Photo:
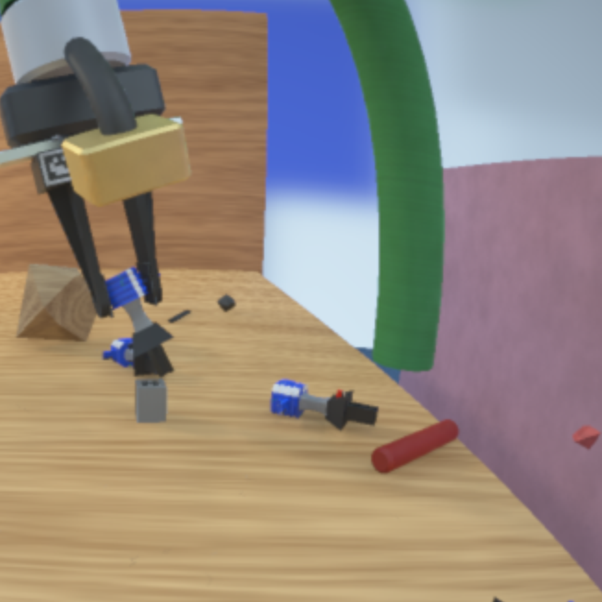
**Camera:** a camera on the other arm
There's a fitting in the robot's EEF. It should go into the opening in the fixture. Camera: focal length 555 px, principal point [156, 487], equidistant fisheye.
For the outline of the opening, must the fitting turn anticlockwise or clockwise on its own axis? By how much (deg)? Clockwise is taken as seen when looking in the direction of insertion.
Can't tell exactly from this view: somewhere between 14.0 degrees clockwise and 39.0 degrees anticlockwise. A closer look or another angle would help.
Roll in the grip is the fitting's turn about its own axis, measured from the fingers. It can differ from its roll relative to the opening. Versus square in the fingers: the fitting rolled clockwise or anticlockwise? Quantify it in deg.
Unclear from this view: probably between 27.0 degrees clockwise and 27.0 degrees anticlockwise. I'd look again from closer, or from another side.
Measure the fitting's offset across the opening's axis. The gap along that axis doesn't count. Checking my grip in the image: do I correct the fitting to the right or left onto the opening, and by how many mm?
Left, 8 mm
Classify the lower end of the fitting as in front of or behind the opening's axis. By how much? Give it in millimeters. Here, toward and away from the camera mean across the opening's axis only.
Unclear from this view: somewhere between 10 mm in front and 4 mm behind. A closer look or another angle would help.
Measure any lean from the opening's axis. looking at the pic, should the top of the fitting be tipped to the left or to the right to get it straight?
right
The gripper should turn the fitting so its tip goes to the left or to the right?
So the tip goes to the left.
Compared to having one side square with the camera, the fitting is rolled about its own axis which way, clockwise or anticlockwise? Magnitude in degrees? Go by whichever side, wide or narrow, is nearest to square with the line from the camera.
Unclear from this view: probably between 9.0 degrees clockwise and 44.0 degrees anticlockwise. I'd look again from closer, or from another side.
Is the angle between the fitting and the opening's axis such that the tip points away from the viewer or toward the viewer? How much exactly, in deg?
Toward, 5.2 degrees
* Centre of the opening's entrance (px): [150, 383]
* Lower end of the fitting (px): [166, 373]
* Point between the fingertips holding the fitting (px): [130, 309]
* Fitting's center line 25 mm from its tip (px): [144, 329]
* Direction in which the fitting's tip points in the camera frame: [0.44, 0.83, 0.34]
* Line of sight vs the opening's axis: 73.2 degrees
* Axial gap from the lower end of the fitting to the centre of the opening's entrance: 5 mm
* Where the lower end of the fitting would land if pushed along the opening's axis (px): [166, 382]
